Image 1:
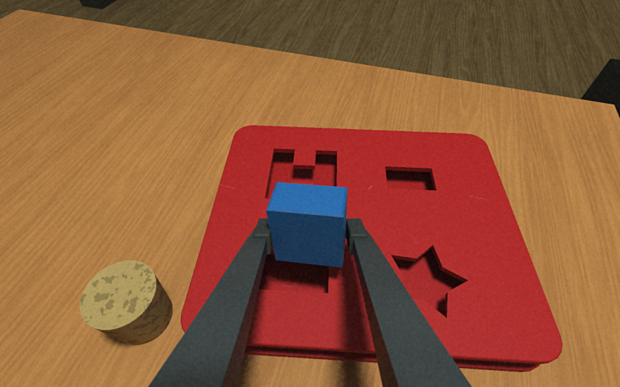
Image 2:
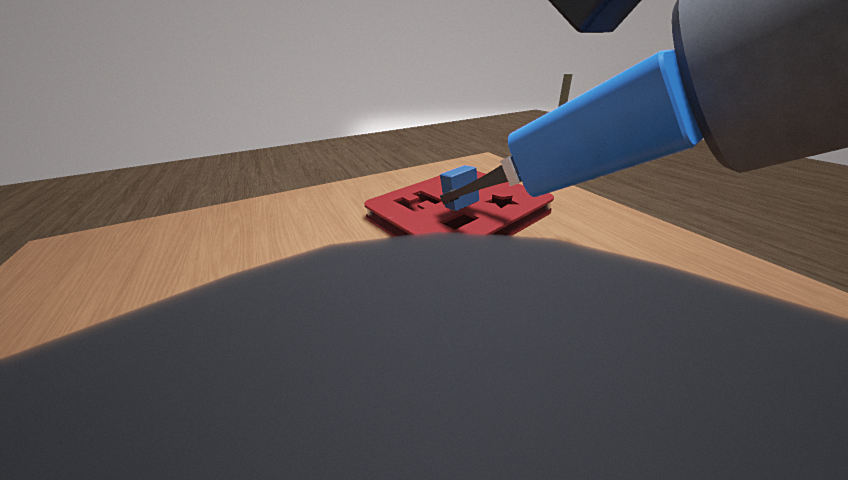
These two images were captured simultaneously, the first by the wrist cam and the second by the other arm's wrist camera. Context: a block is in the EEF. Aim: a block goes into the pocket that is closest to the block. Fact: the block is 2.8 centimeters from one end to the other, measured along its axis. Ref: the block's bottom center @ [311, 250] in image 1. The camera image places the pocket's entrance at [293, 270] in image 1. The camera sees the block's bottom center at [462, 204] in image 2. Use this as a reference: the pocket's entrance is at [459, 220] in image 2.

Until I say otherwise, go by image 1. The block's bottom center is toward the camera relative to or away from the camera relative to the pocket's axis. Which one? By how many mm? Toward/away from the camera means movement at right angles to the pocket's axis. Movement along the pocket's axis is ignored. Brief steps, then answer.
Image 1: bottom at [311, 250], pocket at [293, 270]
Image 2: bottom at [462, 204], pocket at [459, 220]
Let g be the gap along the axis, d the offset away from image 1's camera, and s the offset to the right in image 1
s ≈ 7.3 mm
In image 1 it looks 7.1 mm out along the axis: 0.44 g + 0.9 d - 0.05 s = 7.1
In image 2 it looks 12.3 mm out along the axis: 0.88 g + 0.29 d + 0.37 s = 12.3
Solving: g = 9.7 mm, d = 3.5 mm
Final answer: away, 3.5 mm
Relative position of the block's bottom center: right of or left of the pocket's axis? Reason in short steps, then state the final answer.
Bottom at [311, 250], pocket at [293, 270]
Gap along the axis ≈ 9.7 mm
Pushed straight in, it lands at [311, 261]
Its miss has a component of 18.2 px right
Scale that way ≈ 2.48 px/mm
Offset = 18.2 / 2.48 = 7.3 mm
Final answer: right
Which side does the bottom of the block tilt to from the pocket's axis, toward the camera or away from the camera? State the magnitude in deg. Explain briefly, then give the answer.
If it were straight, the block would be seen about 29° from end-on
It's seen about 38° from end-on
Its back end leans 38 - 29 = 9° away from the camera, so its bottom points toward the camera
Final answer: toward, 9°
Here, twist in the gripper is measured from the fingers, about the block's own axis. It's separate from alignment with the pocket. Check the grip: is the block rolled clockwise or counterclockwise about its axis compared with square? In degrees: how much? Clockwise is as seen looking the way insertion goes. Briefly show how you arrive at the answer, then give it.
Across its bottom, its midline runs from [282, 246] to [341, 253]
Square in the fingers, that would run from [281, 250] to [342, 249]
So it's rolled about 10° clockwise
Final answer: clockwise, 10°
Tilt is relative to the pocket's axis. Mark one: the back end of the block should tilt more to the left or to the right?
right
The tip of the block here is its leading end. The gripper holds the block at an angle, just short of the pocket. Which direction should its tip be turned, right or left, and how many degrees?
Left, 2 degrees
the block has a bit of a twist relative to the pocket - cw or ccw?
cw
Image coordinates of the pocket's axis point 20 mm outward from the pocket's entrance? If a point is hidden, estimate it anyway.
[291, 245]
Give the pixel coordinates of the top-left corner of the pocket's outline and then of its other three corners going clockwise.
[262, 250], [329, 253], [328, 293], [255, 289]
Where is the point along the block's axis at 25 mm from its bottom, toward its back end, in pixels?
[308, 203]
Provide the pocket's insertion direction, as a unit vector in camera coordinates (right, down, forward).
[0.00, 0.62, 0.78]
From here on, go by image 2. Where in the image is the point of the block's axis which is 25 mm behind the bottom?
[458, 174]
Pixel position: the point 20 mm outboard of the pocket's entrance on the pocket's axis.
[460, 196]
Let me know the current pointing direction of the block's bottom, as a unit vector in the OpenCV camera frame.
[0.17, 0.88, 0.45]
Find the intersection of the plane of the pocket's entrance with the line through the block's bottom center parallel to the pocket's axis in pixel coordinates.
[462, 215]
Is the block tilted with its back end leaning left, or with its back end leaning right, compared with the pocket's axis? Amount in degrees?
left, 8°
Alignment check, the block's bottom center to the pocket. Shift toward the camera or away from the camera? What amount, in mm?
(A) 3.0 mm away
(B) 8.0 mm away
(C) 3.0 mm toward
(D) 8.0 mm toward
D
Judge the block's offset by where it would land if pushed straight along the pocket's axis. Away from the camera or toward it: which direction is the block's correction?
Toward the camera.
